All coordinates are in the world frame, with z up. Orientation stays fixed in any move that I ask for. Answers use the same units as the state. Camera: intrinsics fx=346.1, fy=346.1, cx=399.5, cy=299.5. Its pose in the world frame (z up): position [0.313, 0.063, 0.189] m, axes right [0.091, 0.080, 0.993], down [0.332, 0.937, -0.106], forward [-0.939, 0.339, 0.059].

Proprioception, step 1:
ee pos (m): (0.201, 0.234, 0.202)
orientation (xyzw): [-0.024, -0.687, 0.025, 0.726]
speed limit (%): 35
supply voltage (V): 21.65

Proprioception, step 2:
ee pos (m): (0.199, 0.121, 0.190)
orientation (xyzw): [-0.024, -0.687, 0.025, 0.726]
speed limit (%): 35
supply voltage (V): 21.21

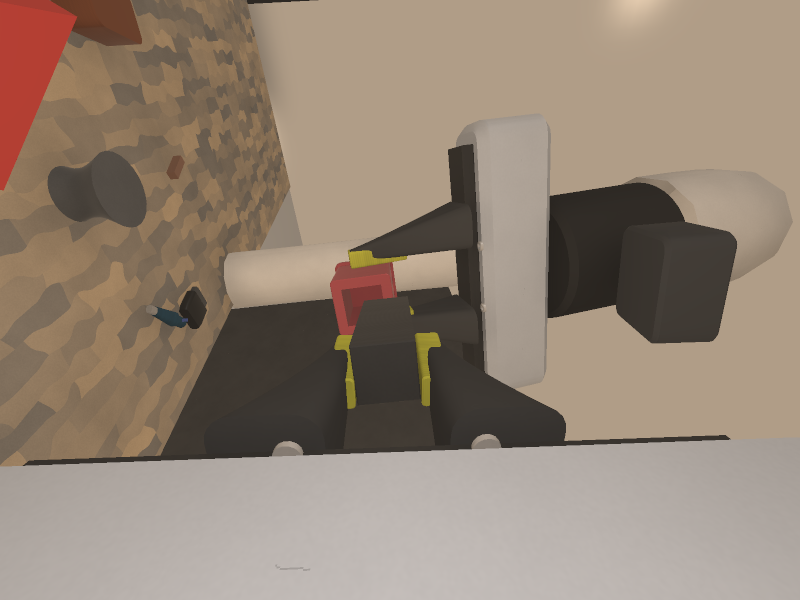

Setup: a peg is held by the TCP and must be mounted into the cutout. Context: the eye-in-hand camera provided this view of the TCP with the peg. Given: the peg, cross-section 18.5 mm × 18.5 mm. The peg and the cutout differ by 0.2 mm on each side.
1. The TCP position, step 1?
(0.201, 0.234, 0.202)

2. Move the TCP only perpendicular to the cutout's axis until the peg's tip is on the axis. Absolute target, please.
(0.198, 0.121, 0.179)

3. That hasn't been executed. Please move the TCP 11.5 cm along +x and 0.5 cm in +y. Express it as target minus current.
(0.115, 0.005, 0.000)
